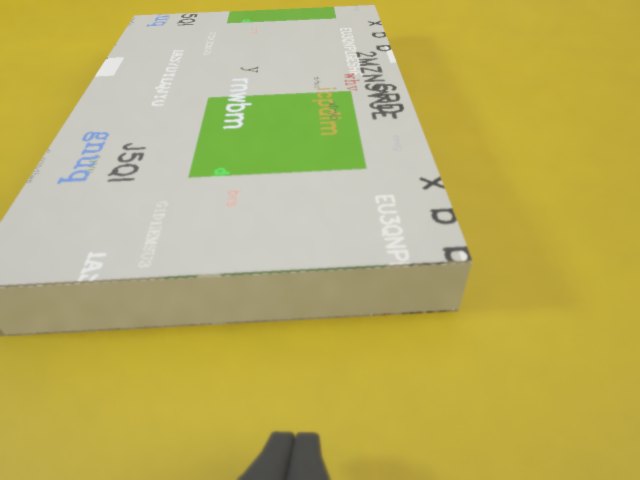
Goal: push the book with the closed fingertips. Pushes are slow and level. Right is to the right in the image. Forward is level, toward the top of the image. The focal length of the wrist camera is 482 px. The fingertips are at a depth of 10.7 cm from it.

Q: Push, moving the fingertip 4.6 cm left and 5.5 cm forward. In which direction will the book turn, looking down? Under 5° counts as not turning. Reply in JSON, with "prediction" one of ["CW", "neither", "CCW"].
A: {"prediction": "CW"}

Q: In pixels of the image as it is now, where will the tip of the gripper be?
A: (151, 262)

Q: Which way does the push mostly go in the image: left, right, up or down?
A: up
